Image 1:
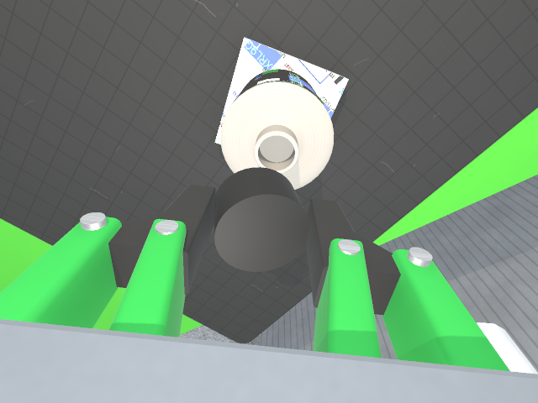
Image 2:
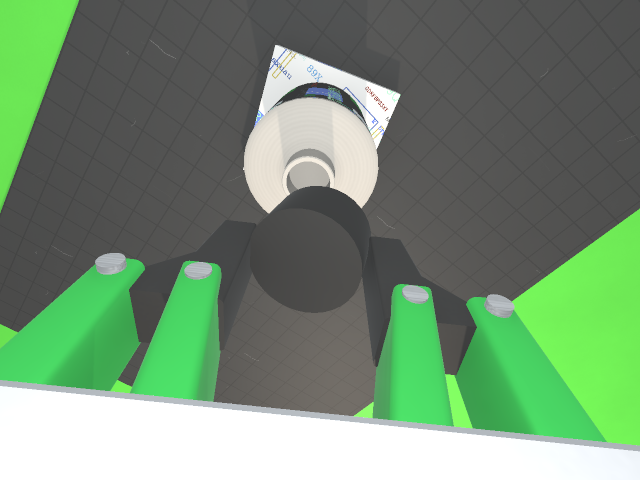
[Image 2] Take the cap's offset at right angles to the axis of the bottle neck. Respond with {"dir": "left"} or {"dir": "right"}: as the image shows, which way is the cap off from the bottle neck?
{"dir": "right"}

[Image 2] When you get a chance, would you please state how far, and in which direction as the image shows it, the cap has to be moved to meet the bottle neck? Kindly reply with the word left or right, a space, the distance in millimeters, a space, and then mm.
left 5.9 mm

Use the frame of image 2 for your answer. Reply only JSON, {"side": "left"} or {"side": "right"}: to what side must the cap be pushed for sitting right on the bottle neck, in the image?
{"side": "left"}

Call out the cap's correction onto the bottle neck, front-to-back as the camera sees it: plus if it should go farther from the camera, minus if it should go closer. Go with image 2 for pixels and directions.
+2.3 mm

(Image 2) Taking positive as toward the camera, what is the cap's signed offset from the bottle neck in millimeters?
+2.3 mm

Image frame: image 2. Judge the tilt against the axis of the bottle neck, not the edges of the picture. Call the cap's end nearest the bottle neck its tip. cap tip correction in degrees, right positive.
-13
